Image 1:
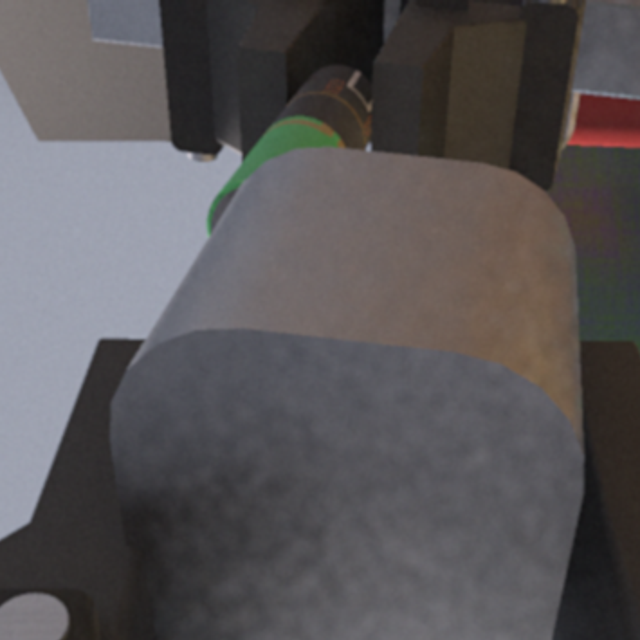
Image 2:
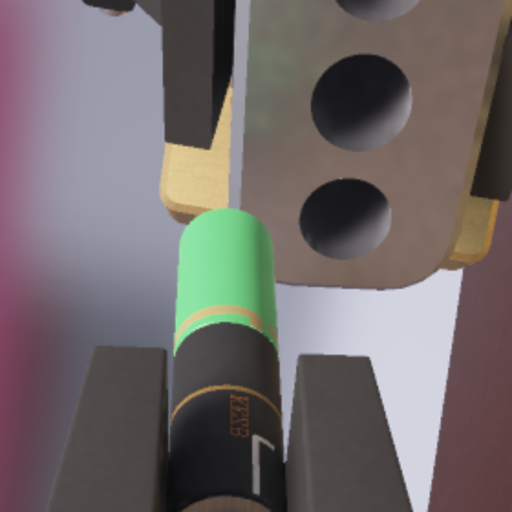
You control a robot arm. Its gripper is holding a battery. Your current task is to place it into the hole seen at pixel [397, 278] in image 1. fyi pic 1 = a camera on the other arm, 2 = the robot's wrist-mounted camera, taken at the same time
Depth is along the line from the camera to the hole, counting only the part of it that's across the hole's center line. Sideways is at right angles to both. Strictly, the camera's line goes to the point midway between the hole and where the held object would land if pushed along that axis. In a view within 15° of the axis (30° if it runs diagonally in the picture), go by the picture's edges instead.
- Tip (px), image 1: (259, 235)
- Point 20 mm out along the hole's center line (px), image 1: (420, 190)
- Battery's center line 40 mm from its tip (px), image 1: (334, 117)
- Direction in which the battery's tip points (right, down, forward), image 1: [-0.12, 0.60, -0.79]
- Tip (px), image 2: (226, 248)
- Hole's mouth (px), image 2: (345, 220)
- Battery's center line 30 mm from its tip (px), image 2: (226, 425)
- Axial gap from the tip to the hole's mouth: 11.0 mm
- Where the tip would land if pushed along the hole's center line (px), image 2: (228, 194)
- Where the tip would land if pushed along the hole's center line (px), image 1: (232, 287)

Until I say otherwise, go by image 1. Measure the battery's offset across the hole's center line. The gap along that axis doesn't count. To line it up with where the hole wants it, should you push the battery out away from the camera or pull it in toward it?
Pull in

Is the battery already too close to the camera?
No

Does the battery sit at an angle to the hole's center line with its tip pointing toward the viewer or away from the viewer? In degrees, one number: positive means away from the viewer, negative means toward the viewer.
-2

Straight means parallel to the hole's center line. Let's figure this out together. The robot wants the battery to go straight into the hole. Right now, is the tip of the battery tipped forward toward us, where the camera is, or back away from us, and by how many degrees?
Forward toward us, 2 degrees.

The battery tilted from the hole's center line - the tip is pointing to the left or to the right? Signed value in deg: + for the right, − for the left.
-2

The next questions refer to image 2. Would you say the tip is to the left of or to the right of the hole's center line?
Left

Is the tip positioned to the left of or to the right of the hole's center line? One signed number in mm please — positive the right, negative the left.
-14.0
